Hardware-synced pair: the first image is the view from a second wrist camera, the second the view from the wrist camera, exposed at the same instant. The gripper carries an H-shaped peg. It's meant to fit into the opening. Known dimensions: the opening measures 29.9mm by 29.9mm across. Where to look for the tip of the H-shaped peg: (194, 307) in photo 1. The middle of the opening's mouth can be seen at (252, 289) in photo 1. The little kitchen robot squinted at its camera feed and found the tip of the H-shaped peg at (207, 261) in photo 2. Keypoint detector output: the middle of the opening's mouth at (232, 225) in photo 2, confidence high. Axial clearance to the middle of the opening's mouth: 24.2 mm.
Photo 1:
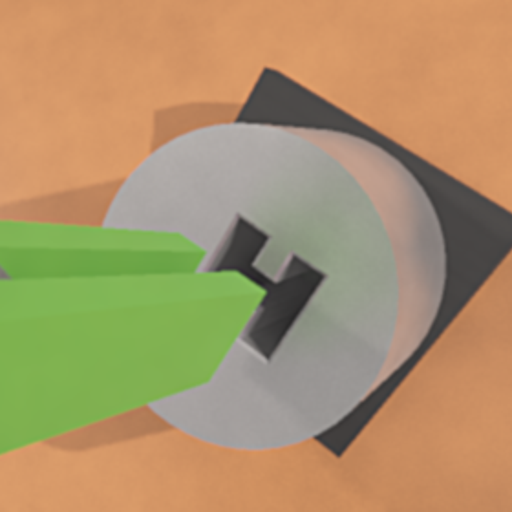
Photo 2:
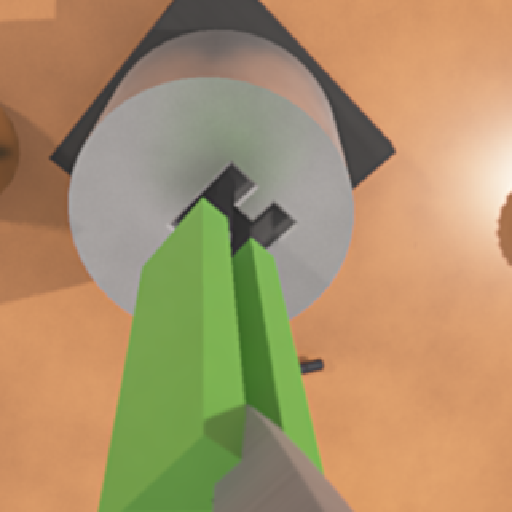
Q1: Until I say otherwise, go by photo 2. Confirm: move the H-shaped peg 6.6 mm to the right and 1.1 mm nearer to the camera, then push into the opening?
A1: Not yet. Swing the H-shaped peg's back end 4° to the left and 6° further from the camera, pivoting on its tip. Turn it 2° clockwise, as seen from its back end. Then make that move, and push it straight in.
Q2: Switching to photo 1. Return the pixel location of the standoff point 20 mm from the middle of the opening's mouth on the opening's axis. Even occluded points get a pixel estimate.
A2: (223, 300)
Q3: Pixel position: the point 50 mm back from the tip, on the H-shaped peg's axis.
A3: (97, 320)
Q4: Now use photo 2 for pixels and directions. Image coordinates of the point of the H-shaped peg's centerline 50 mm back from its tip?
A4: (209, 345)
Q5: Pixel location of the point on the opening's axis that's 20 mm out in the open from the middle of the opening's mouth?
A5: (230, 254)
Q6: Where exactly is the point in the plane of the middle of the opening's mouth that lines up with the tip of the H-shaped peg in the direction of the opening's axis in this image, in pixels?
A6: (212, 226)
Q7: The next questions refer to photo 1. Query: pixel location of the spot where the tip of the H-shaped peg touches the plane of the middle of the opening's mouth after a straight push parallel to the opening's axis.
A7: (231, 294)
